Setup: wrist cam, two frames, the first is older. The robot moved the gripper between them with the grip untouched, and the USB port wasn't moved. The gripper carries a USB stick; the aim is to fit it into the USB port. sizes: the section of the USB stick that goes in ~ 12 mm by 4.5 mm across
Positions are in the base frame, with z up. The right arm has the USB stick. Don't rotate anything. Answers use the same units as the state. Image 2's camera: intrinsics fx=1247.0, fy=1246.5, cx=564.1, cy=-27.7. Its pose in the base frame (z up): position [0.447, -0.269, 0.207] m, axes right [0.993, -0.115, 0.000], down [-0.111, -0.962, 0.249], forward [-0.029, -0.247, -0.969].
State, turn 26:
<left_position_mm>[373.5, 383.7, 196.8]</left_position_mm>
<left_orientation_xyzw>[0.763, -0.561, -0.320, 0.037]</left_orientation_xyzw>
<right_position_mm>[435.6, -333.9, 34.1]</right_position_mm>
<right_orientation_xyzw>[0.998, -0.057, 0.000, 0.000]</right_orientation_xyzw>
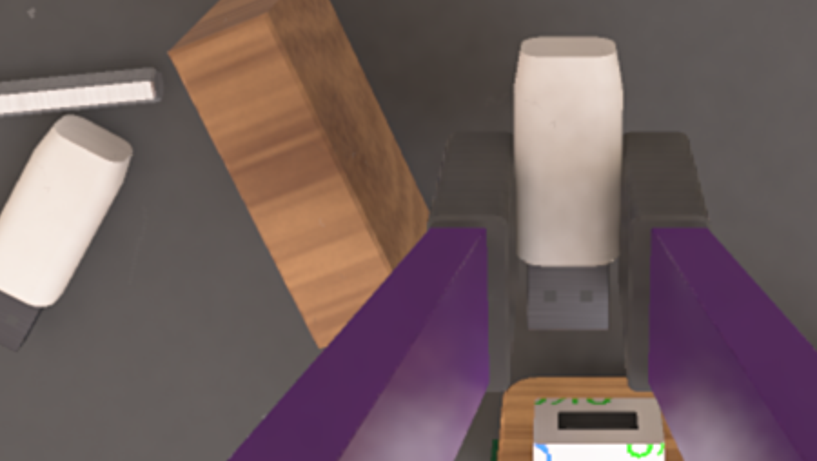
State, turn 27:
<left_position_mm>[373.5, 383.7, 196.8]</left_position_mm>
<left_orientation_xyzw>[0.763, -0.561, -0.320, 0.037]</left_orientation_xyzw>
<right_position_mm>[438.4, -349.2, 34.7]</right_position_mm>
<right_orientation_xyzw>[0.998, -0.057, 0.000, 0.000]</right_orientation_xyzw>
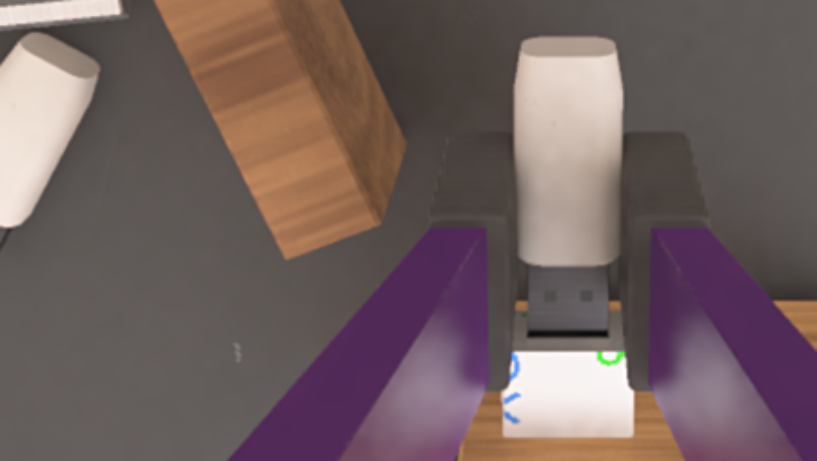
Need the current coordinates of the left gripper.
[373.5, 383.7, 196.8]
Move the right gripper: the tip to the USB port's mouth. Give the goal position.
[438.3, -350.4, 34.7]
